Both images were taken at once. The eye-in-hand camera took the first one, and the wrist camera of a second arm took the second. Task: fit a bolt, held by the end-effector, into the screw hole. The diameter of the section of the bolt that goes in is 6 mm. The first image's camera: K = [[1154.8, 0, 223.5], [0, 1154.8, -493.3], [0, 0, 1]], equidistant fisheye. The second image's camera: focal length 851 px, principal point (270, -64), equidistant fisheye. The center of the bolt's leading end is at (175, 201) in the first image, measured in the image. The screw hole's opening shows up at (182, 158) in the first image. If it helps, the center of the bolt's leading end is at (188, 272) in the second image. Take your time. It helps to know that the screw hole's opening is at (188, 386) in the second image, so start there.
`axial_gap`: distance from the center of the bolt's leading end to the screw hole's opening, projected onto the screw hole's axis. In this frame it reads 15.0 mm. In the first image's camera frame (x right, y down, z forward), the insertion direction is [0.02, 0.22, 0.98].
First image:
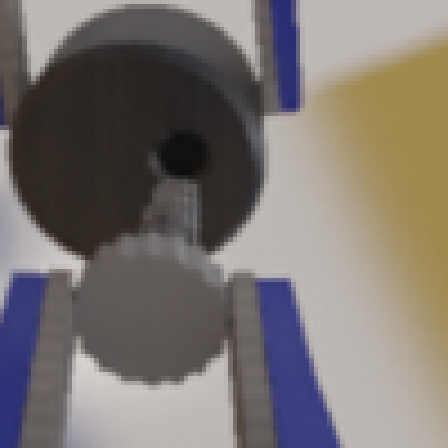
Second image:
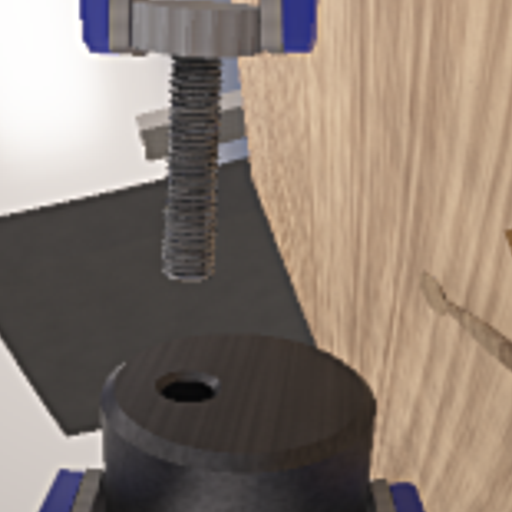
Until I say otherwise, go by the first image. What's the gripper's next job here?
It's lined up and straight, so slide it straight in.
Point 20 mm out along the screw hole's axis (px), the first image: (172, 218)
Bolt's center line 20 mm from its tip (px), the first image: (159, 274)
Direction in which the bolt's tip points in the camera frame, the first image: [0.04, 0.22, 0.98]
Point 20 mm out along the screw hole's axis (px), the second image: (189, 231)
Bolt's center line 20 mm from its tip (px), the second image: (195, 100)
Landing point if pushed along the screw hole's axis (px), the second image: (187, 386)
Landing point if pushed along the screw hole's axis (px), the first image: (182, 158)

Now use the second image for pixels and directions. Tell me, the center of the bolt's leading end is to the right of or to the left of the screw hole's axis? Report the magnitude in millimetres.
0.1 mm left
